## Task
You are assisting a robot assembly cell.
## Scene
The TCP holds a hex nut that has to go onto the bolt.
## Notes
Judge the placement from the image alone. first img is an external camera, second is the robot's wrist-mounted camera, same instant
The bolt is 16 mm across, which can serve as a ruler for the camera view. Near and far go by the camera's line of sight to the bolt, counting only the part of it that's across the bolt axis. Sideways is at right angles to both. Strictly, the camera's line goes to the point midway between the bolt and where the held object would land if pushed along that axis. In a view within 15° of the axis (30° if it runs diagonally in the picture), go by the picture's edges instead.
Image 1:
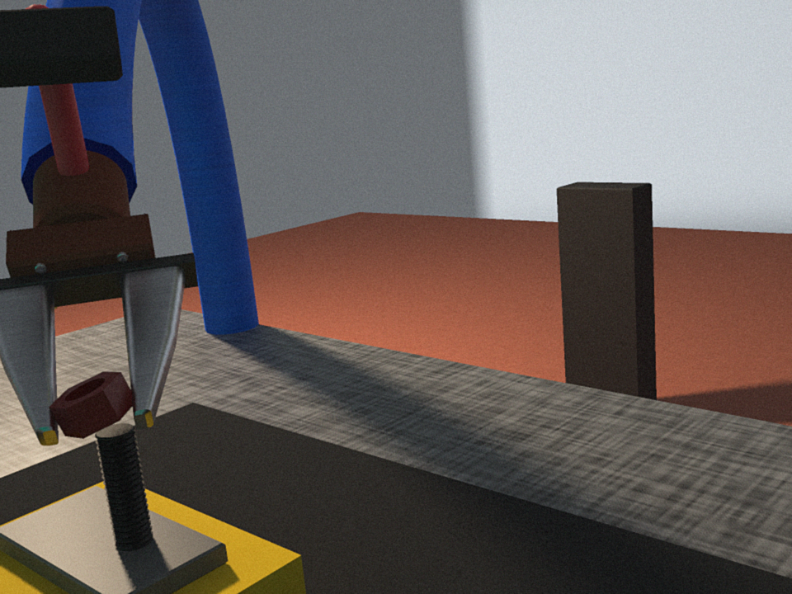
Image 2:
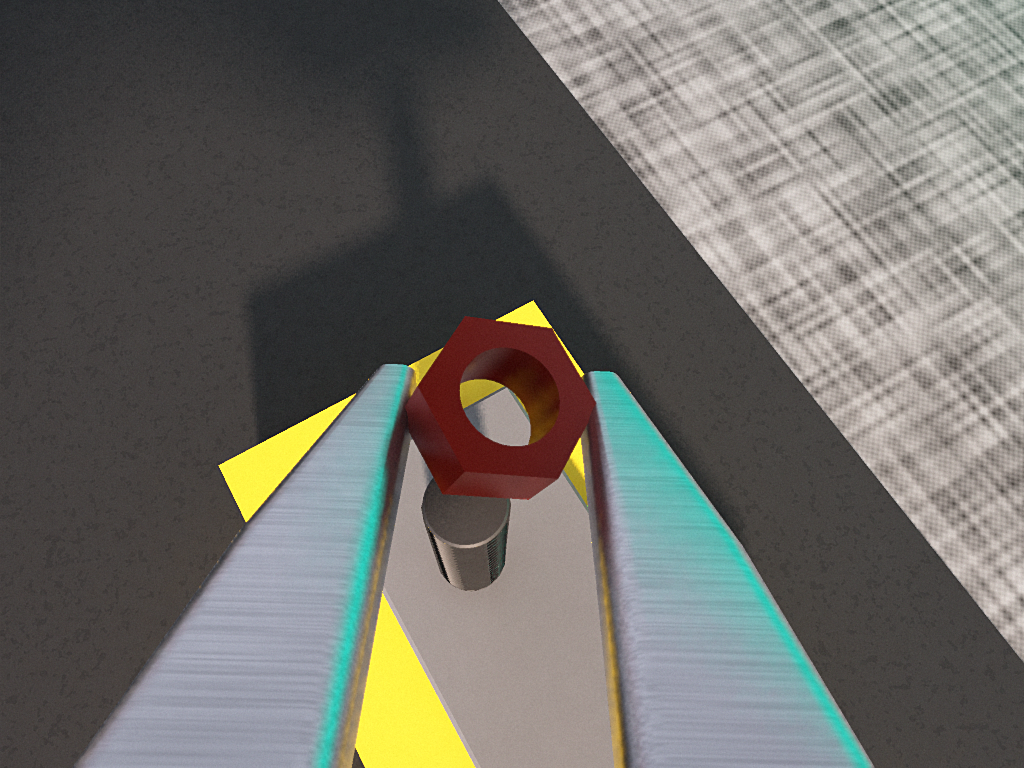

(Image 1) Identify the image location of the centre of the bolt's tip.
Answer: (114, 430)
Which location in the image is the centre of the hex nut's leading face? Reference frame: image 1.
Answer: (101, 419)
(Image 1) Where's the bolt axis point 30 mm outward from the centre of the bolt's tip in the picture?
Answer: (101, 359)
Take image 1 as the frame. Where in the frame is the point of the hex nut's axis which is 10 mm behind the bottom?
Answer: (89, 397)
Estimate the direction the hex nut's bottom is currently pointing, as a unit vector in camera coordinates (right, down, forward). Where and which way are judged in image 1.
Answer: [0.37, 0.88, 0.31]
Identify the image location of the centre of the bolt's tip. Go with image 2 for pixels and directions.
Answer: (465, 503)
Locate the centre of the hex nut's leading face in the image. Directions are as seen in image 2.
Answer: (485, 423)
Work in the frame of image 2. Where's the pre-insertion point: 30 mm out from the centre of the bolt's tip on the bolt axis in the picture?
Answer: (460, 450)
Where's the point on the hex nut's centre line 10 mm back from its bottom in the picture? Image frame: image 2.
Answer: (503, 403)
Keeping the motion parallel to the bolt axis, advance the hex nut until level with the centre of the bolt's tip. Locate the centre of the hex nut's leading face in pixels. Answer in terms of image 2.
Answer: (485, 442)
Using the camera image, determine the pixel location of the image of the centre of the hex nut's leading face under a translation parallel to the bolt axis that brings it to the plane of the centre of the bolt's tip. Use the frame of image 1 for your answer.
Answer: (105, 441)
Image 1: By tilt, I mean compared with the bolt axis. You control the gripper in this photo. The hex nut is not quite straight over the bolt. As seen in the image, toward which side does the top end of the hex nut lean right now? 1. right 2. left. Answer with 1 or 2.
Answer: 2
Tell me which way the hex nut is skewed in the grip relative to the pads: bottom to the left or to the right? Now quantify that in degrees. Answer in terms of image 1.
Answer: Right, 17°
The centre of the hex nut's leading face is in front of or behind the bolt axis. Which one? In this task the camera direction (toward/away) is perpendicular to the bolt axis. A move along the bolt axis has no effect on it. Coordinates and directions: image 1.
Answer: In front
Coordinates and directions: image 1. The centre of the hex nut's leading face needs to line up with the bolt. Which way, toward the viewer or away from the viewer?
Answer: Away
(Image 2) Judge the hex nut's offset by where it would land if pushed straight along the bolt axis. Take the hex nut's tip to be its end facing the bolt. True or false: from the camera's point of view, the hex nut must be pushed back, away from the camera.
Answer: False
